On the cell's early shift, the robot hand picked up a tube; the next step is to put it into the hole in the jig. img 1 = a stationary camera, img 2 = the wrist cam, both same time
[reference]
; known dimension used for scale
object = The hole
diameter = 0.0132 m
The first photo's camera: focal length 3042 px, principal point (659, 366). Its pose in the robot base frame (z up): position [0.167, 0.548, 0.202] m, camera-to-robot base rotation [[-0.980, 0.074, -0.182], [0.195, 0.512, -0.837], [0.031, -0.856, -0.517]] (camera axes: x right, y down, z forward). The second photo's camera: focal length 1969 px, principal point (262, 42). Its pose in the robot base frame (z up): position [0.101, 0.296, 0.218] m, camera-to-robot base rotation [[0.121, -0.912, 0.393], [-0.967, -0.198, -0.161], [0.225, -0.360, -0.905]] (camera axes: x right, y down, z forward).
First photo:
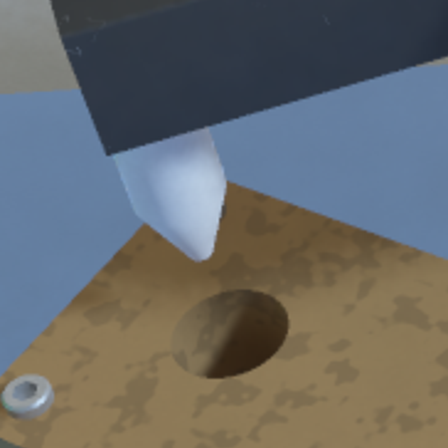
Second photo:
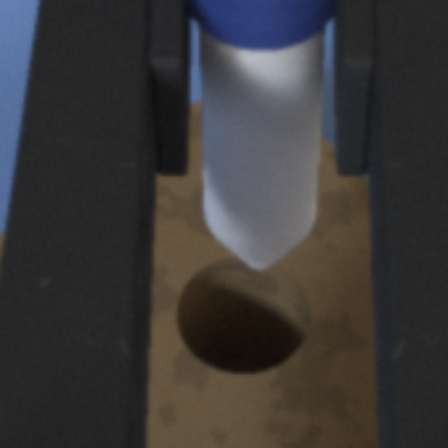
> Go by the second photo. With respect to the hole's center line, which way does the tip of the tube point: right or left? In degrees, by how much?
0.6 degrees right

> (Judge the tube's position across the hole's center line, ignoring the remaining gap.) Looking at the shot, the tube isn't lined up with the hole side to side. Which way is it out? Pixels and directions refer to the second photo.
Right

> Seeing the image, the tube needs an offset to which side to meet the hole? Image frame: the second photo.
The left
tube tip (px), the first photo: (201, 252)
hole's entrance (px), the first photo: (229, 333)
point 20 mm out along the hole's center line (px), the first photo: (181, 201)
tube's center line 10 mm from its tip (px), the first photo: (176, 185)
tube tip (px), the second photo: (260, 258)
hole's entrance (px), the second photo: (243, 314)
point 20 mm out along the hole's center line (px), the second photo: (245, 208)
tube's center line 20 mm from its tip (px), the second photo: (261, 140)
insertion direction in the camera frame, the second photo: [-0.02, 0.59, 0.81]
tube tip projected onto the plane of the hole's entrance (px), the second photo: (258, 314)
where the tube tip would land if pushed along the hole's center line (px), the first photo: (227, 324)
